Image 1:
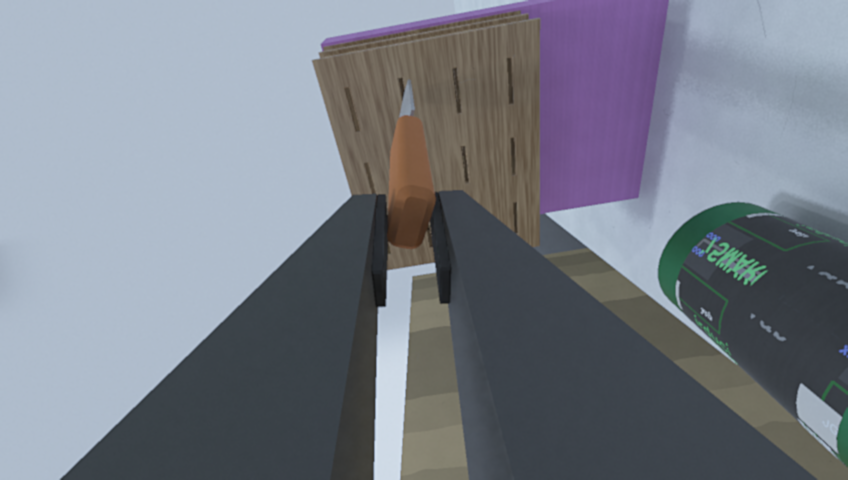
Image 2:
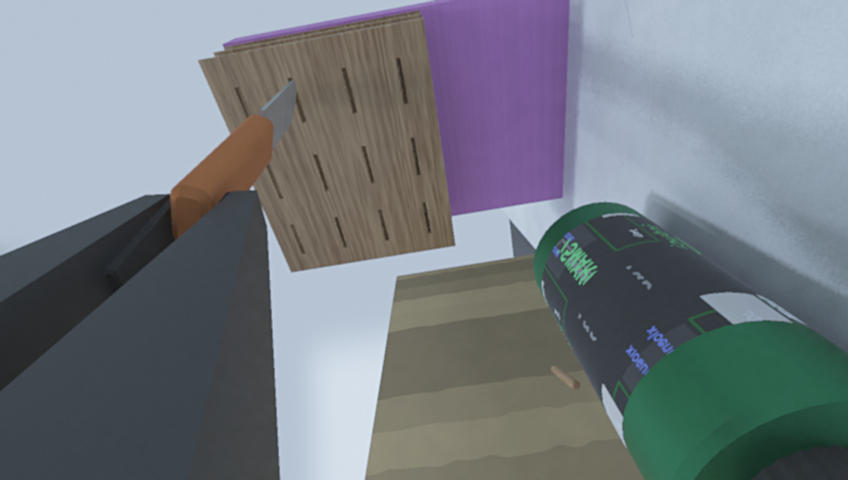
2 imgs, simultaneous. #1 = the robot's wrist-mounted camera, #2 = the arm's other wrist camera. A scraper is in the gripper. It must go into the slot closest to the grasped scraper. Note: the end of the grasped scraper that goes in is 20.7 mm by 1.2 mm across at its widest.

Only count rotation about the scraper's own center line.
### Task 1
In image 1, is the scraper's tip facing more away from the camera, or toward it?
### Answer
away
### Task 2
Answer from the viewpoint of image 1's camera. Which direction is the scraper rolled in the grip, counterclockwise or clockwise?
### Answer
clockwise
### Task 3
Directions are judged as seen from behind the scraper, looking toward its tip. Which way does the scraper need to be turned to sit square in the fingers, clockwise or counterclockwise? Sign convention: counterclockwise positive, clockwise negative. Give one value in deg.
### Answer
+16
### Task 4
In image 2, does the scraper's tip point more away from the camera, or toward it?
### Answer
away
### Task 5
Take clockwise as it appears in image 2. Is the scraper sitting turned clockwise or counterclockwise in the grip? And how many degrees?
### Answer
clockwise, 16°
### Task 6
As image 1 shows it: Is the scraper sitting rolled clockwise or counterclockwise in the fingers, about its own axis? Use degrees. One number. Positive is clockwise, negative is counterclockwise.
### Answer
+16
